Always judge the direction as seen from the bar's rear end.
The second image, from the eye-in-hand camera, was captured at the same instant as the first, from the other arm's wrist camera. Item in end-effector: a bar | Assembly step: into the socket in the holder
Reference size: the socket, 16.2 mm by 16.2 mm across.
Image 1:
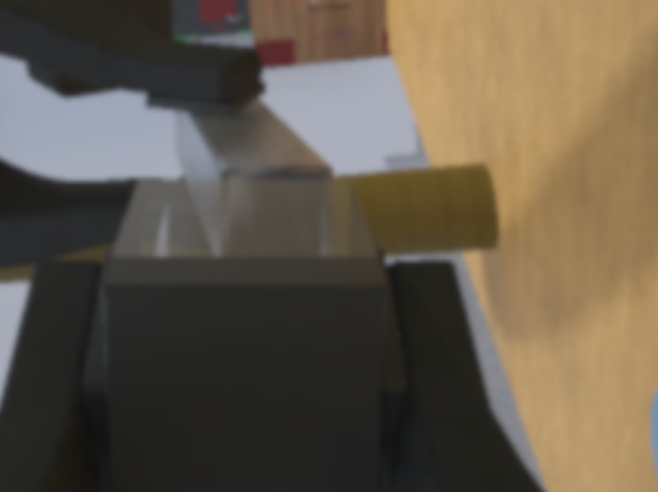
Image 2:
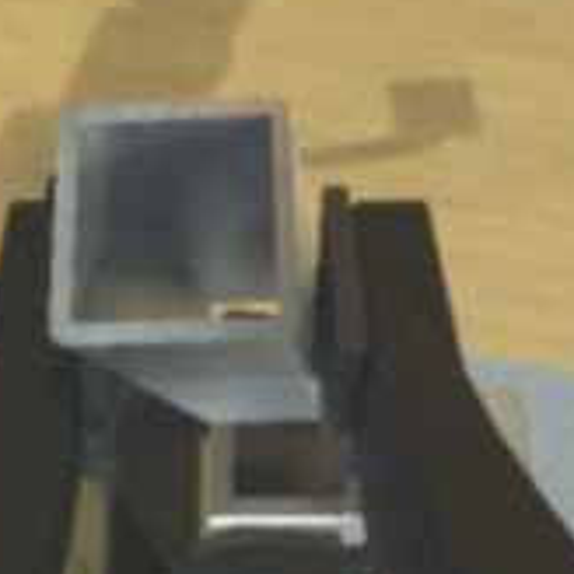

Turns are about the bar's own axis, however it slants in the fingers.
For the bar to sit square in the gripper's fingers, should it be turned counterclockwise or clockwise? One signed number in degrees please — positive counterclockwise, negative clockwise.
-0.9
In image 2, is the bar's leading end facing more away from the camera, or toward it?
away
